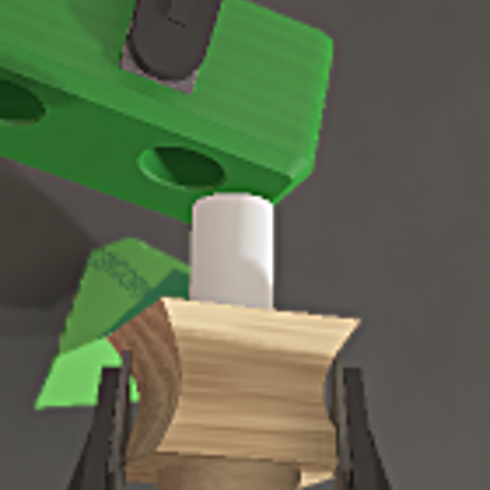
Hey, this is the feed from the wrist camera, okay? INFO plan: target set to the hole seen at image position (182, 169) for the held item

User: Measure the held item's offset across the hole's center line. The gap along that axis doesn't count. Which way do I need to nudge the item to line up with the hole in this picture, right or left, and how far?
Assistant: Left, 8 mm

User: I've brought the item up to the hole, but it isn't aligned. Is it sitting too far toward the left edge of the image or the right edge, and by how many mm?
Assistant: The right edge, 8 mm

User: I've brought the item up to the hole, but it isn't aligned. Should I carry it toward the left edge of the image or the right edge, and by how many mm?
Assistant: The left edge, 8 mm

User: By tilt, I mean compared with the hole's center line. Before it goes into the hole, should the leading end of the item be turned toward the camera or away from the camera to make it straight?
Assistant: away

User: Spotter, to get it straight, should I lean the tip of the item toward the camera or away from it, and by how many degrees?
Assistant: Away from the camera, 7°

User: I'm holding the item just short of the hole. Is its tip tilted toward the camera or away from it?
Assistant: Toward the camera.

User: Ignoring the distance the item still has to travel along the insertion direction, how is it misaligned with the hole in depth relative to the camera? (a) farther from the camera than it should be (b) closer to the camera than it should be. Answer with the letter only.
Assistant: b

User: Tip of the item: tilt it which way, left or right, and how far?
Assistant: 11° to the right

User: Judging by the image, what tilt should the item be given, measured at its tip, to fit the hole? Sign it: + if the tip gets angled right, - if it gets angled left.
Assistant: 11°
